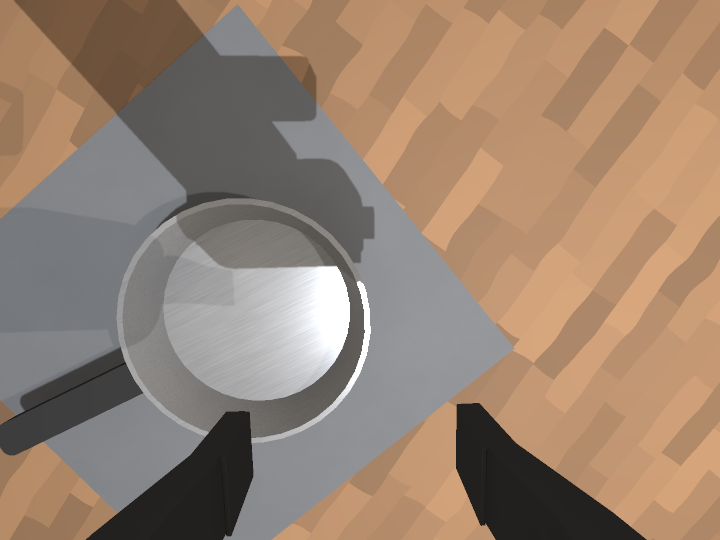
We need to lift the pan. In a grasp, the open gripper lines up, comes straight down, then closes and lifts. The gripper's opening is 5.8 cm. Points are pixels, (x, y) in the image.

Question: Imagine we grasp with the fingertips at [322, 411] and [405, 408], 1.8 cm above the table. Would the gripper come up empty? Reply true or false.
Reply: true
